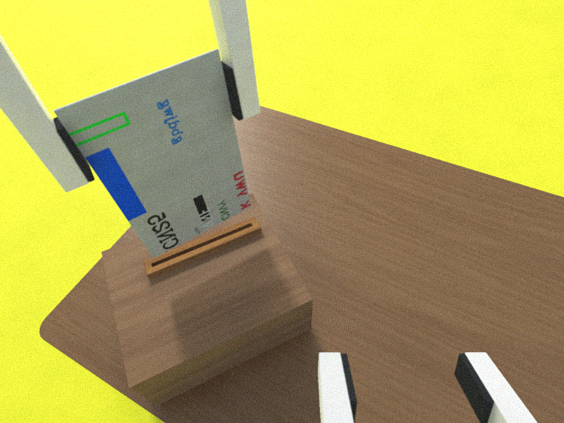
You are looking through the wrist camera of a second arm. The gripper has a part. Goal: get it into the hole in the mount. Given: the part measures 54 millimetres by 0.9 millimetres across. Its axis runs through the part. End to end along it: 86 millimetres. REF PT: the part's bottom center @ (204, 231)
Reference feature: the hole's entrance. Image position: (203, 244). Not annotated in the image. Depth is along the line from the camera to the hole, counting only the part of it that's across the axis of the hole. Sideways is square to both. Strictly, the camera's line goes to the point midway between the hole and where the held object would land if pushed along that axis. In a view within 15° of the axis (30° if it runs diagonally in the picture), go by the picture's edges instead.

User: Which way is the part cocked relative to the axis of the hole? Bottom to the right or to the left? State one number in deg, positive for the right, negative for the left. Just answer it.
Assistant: 1
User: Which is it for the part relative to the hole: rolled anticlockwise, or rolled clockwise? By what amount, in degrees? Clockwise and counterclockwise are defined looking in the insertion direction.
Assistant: Anticlockwise, 7°
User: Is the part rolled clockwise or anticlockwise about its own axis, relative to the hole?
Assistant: Anticlockwise
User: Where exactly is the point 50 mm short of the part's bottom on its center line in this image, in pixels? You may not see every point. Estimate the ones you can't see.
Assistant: (174, 159)
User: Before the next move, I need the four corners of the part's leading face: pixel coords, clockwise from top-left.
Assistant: (155, 255), (248, 207), (249, 208), (156, 257)
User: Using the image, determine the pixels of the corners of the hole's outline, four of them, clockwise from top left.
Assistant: (151, 263), (250, 222), (252, 225), (152, 267)
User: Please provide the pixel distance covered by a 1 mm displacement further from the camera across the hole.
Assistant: 1.6
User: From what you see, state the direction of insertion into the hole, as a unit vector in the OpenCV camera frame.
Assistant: [0.04, 0.60, 0.80]
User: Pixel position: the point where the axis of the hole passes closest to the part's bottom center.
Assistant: (198, 231)
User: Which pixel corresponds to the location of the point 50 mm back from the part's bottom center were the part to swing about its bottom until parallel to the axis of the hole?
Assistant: (176, 159)
